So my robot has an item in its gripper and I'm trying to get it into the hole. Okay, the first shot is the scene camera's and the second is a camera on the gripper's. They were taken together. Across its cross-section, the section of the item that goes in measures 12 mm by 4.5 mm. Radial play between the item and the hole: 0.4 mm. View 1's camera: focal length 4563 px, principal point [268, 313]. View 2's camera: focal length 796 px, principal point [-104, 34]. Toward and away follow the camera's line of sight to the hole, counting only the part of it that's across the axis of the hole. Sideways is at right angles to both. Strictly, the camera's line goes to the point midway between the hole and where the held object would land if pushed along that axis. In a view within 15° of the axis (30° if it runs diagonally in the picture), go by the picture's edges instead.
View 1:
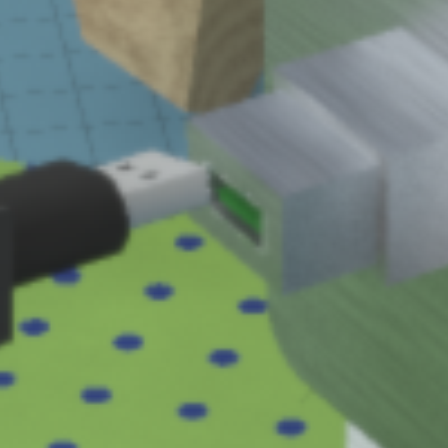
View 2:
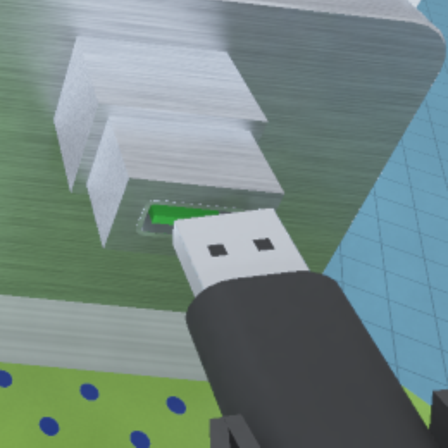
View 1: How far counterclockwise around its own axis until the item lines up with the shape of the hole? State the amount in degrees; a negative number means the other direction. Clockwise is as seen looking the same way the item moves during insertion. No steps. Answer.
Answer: -16
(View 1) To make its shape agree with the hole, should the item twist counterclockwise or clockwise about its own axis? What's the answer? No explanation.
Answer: clockwise
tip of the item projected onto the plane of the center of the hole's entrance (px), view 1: [233, 160]
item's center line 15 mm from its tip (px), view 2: [272, 326]
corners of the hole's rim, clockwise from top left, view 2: [150, 203], [243, 212], [230, 240], [139, 231]
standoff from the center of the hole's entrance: 0.68 cm
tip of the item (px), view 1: [182, 176]
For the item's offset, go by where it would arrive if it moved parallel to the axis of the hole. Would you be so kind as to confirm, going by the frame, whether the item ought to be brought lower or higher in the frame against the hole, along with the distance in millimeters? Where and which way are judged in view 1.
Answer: Lower, 5.2 mm
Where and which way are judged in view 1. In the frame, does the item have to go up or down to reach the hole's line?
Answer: It has to go down in the frame.
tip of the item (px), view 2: [221, 226]
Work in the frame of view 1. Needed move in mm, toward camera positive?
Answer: -3.5 mm
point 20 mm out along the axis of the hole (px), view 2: [242, 350]
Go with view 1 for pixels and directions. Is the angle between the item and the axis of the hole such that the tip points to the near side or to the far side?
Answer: far side
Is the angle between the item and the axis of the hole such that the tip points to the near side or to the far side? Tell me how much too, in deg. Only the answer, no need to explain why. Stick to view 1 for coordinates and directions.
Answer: 2° to the far side
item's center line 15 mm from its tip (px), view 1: [70, 212]
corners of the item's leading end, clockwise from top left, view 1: [152, 149], [207, 166], [213, 204], [158, 186]
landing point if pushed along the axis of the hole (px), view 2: [205, 188]
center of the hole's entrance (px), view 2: [191, 222]
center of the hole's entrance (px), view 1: [234, 207]
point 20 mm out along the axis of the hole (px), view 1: [84, 255]
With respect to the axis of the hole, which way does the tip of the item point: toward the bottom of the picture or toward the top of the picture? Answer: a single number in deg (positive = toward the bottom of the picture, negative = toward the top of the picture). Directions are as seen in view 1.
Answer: 0
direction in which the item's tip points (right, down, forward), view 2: [-0.01, -0.51, 0.86]
